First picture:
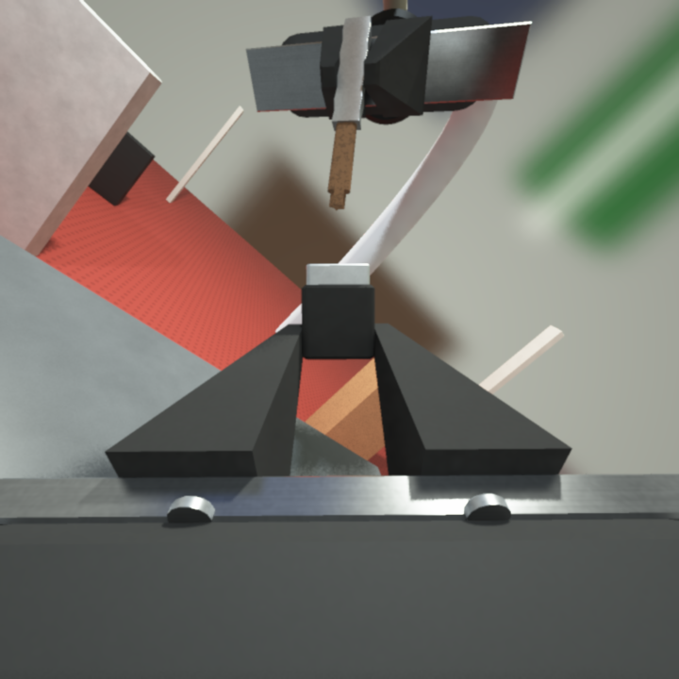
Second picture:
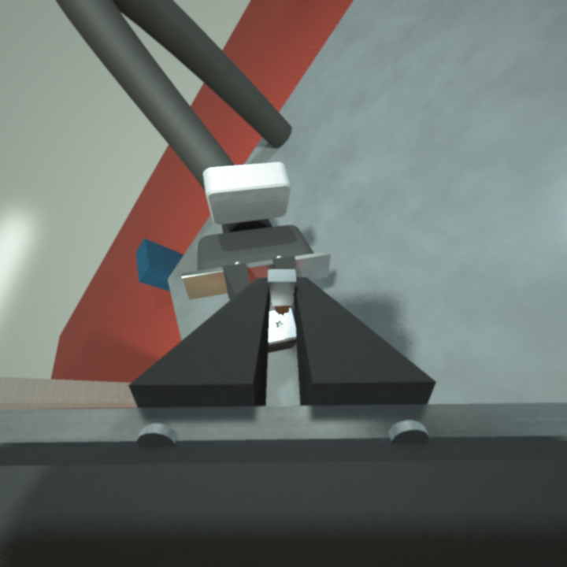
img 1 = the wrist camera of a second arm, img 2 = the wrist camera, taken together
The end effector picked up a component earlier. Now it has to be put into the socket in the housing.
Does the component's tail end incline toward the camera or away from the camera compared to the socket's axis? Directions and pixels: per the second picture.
toward
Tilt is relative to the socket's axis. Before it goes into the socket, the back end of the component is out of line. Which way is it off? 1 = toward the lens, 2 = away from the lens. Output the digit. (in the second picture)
1
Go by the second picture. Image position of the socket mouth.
[279, 324]
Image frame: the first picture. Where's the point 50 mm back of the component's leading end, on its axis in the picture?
[354, 55]
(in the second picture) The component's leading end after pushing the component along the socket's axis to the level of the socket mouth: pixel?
[279, 322]
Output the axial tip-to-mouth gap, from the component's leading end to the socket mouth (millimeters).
18.6 mm
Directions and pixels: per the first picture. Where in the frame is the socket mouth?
[338, 269]
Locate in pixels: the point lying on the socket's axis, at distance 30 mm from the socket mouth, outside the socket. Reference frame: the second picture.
[284, 307]
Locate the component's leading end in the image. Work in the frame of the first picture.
[336, 207]
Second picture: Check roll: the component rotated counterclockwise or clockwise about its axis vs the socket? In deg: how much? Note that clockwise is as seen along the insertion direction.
Can't tell exactly from this view: somewhere between 22 degrees clockwise and 8 degrees counterclockwise. I'd look again from closer, or from another side.
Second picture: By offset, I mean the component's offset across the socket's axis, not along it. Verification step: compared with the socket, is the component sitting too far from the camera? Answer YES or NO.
YES
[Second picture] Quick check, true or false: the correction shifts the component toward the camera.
True
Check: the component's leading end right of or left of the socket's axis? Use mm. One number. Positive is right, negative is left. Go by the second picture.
-0.5
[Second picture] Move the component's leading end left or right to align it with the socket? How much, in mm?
right, 0.5 mm
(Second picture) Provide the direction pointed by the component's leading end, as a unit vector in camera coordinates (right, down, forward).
[0.00, 0.28, 0.96]
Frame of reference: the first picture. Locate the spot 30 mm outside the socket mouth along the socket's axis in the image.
[337, 171]
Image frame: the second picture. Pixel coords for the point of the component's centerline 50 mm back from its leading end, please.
[281, 285]
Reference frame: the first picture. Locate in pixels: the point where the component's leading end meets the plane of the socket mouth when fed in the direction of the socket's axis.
[337, 268]
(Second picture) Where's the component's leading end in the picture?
[282, 312]
